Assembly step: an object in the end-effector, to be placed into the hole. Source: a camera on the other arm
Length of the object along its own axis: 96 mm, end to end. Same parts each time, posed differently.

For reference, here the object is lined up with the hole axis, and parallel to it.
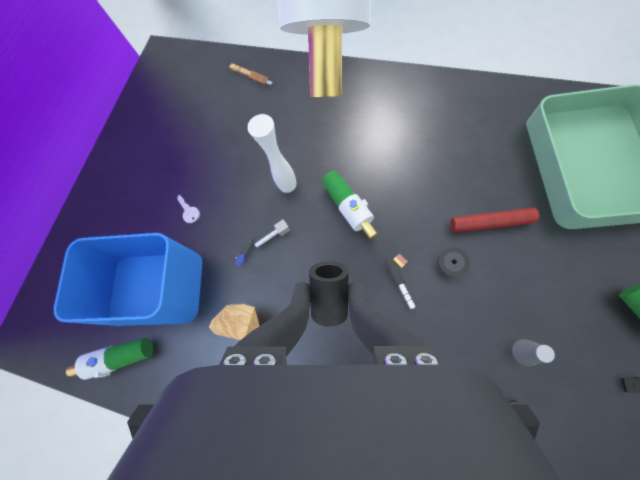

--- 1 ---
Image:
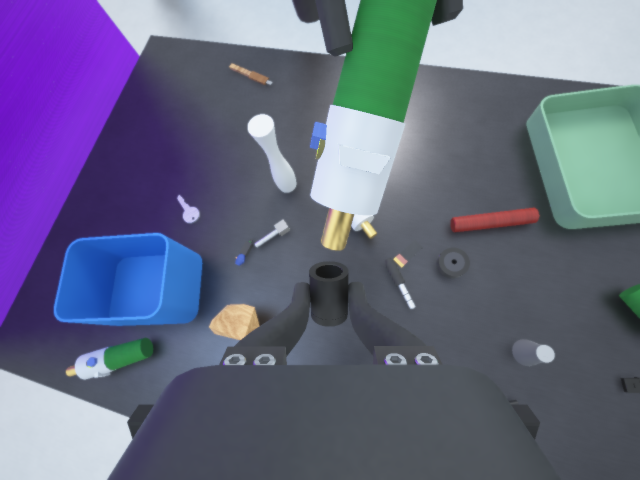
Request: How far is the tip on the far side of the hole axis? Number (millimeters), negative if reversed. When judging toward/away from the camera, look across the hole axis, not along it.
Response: 2

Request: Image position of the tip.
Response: (332, 245)

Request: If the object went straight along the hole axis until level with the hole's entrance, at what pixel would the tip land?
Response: (333, 268)

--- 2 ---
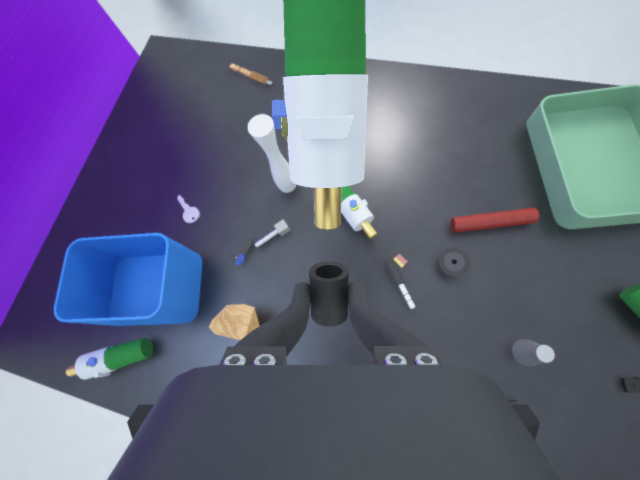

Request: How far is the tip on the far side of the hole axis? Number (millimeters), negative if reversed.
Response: 0

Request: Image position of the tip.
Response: (327, 224)

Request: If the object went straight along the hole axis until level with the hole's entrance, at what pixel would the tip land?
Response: (328, 270)

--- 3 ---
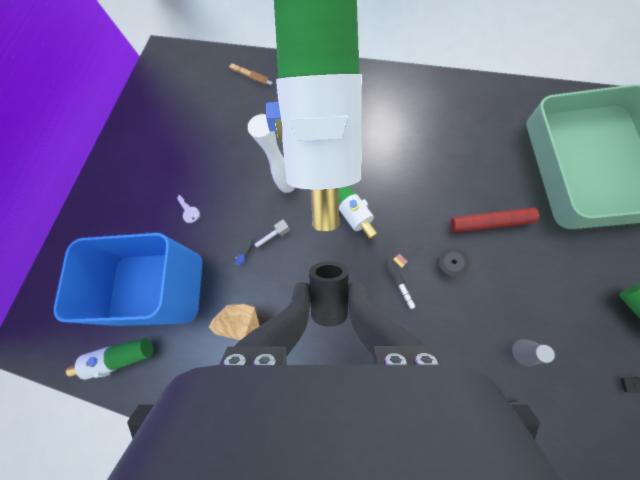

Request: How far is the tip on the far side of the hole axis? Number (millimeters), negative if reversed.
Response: -1

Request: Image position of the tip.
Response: (326, 225)

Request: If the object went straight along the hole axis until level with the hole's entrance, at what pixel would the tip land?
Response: (326, 272)
